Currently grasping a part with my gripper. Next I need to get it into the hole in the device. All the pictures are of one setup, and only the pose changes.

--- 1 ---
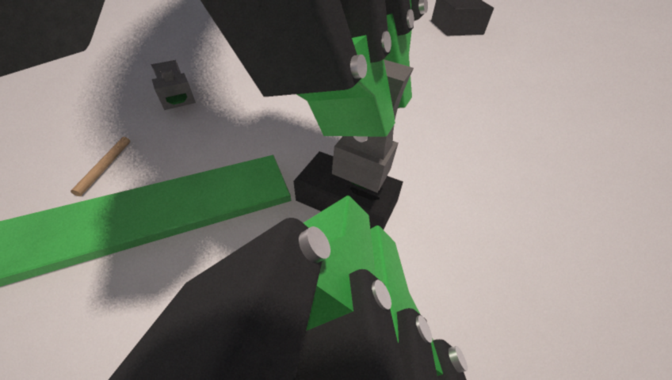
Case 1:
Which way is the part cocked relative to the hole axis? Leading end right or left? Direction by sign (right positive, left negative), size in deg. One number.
-2
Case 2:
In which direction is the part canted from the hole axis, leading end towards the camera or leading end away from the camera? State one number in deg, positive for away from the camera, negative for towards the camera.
1
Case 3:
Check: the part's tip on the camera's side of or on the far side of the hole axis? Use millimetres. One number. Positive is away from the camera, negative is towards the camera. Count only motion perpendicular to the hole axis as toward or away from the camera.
1
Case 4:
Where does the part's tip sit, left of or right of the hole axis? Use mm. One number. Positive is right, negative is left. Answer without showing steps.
-3
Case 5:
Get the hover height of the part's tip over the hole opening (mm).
4 mm

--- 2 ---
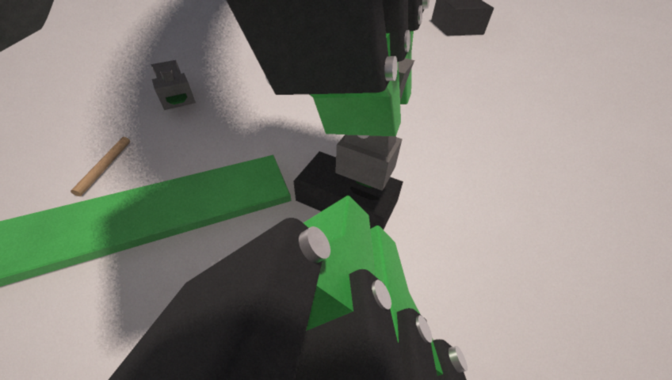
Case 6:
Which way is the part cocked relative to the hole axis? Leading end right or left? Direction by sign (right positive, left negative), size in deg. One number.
0
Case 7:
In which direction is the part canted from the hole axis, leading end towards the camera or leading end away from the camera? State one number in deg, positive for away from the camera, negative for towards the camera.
0
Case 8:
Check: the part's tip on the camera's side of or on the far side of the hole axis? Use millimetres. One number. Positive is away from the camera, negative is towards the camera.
0
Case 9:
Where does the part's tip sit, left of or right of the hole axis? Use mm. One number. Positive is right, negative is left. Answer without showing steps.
-1
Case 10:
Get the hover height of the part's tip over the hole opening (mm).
6 mm

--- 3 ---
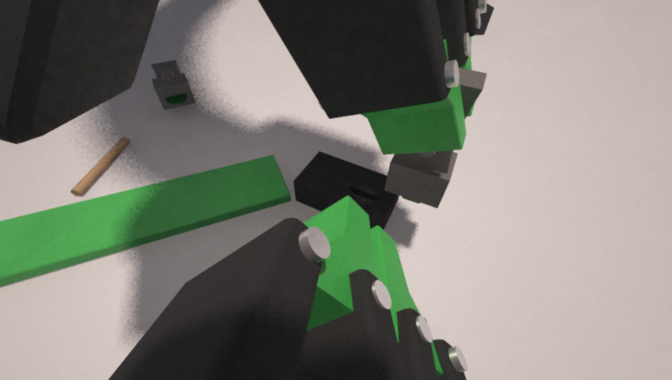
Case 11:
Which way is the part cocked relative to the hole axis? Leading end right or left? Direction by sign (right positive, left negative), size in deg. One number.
1
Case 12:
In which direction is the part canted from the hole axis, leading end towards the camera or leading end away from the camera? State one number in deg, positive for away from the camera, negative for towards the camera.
1
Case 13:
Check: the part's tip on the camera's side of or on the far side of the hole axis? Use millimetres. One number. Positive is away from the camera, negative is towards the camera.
-3
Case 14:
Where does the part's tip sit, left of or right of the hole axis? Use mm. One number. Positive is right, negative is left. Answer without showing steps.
19
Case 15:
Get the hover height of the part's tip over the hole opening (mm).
7 mm

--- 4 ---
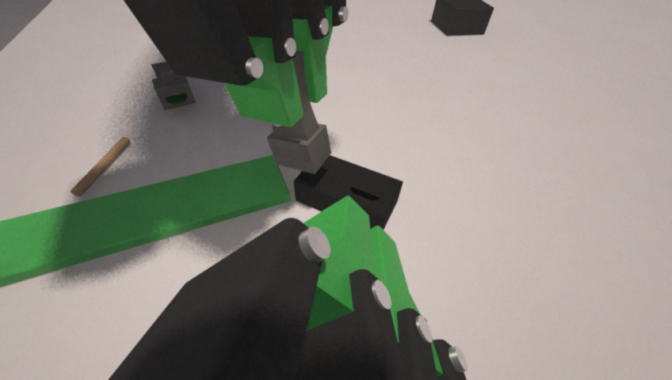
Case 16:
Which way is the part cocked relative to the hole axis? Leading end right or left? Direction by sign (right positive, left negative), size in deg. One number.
10
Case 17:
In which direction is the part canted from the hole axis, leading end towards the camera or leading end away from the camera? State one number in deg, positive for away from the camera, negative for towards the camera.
-4
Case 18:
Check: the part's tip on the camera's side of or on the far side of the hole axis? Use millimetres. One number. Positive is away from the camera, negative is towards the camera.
11
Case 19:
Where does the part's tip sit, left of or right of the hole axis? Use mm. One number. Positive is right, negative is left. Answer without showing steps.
-25
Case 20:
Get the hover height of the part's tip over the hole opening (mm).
1 mm

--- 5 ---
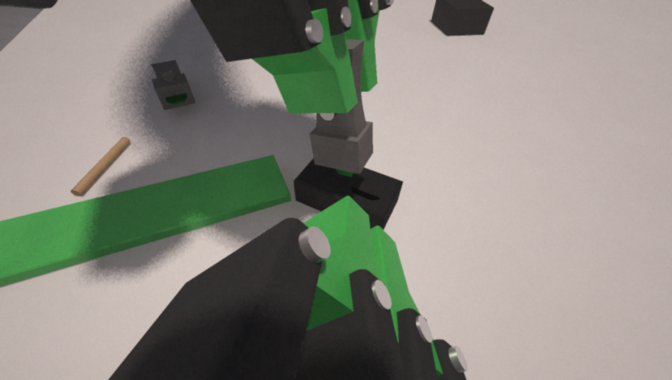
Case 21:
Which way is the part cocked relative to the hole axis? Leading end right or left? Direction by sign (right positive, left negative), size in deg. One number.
8
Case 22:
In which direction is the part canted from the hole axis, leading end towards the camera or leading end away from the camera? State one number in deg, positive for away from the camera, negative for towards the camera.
-5
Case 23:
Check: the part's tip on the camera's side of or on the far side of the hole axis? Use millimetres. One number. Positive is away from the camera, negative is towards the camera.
4
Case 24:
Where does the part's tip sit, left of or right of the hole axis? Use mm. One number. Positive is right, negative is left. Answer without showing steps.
-9
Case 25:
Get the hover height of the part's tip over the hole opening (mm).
7 mm

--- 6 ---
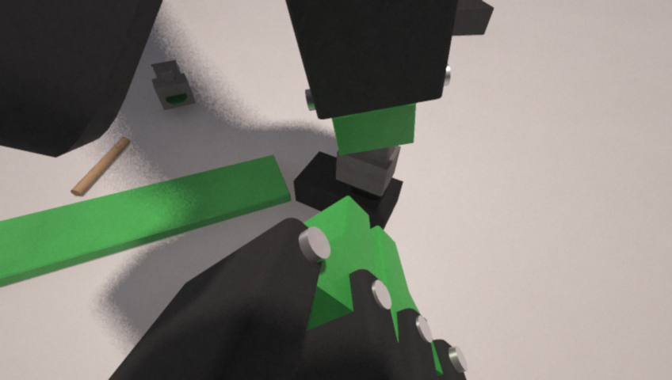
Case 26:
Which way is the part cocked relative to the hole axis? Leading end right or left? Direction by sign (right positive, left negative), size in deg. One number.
0
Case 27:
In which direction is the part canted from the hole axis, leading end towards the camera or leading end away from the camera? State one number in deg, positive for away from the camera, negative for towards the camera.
0
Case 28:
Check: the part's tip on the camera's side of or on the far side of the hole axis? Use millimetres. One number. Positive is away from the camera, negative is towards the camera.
0
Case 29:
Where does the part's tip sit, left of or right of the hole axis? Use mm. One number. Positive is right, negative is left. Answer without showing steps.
-1
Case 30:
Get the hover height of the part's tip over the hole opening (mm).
2 mm
